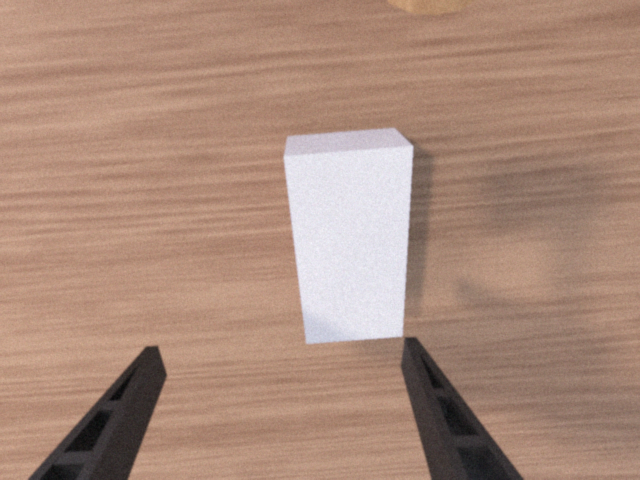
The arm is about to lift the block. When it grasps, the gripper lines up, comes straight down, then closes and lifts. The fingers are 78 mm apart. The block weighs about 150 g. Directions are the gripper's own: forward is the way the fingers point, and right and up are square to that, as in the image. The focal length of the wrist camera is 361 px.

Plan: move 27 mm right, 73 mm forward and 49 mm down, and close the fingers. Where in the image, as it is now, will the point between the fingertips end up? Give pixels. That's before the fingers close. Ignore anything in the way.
(342, 318)

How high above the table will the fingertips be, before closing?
13 mm

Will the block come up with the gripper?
Yes.

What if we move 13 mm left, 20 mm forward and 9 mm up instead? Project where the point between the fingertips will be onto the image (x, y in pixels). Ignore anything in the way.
(248, 297)

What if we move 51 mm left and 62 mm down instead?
(165, 469)
